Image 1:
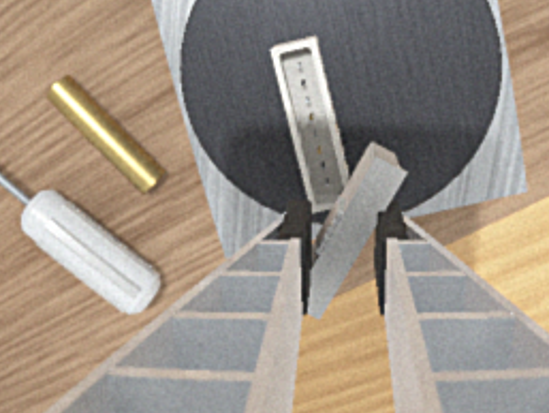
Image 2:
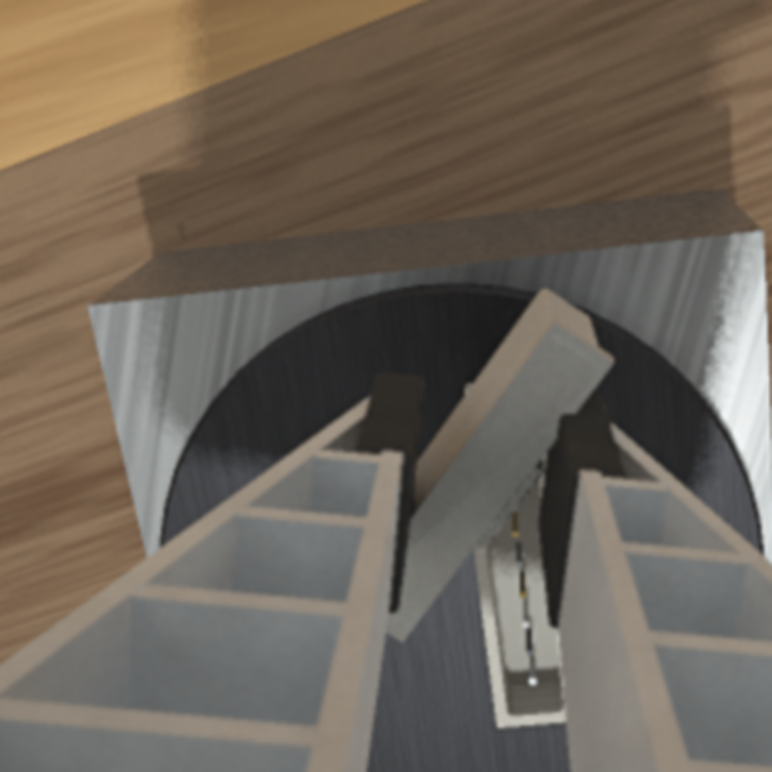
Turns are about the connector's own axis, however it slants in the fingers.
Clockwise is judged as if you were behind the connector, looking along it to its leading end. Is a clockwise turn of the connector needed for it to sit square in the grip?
No
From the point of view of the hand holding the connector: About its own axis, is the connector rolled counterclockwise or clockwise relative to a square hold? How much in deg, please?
Clockwise, 28.5°
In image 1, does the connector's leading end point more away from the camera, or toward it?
Away
